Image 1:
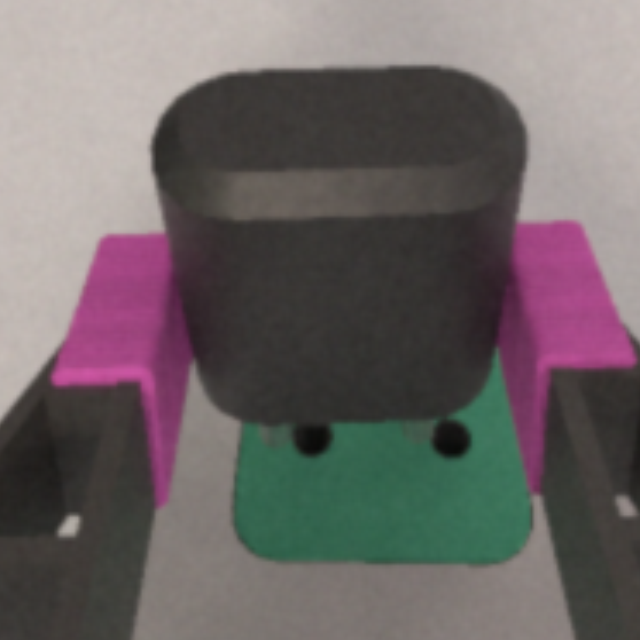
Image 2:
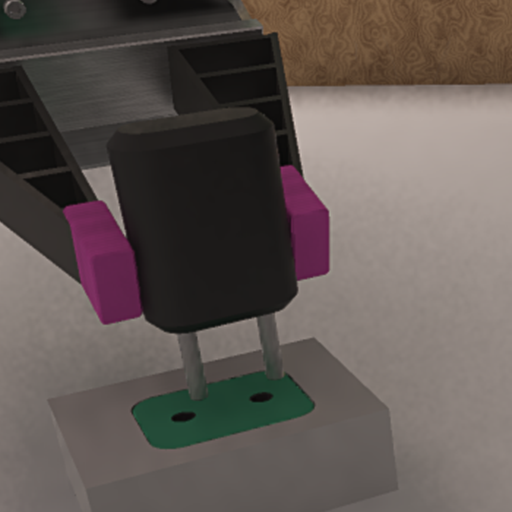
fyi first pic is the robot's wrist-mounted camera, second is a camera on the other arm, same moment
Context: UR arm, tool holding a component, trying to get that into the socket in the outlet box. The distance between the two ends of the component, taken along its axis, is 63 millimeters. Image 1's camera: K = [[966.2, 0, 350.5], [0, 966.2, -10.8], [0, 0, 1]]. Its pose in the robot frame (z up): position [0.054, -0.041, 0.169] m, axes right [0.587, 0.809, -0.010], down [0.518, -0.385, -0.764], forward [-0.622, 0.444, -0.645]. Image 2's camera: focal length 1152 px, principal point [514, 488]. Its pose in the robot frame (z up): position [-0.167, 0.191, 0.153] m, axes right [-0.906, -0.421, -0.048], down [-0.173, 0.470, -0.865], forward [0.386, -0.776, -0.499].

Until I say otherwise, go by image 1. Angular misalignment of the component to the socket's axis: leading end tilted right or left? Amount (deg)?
0°
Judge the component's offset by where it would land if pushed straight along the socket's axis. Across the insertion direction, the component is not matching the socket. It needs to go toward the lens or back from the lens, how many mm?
Back from the lens, 0.9 mm.
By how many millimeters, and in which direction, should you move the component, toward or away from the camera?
0.9 mm away from the camera
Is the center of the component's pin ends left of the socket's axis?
yes
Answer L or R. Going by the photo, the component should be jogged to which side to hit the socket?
R
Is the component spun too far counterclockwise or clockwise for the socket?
Counterclockwise
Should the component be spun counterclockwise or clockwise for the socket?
Clockwise
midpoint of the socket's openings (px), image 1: [381, 437]
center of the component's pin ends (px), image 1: [347, 431]
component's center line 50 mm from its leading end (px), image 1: [341, 200]
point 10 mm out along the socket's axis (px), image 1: [382, 402]
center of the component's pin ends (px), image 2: [238, 387]
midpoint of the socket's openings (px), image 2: [222, 407]
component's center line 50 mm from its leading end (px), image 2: [199, 179]
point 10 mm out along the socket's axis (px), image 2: [215, 368]
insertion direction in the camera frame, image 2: [0.05, 0.87, 0.50]
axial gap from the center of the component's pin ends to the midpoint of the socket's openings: 3.5 mm
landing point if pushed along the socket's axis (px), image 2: [240, 400]
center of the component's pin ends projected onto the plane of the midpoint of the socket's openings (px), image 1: [347, 443]
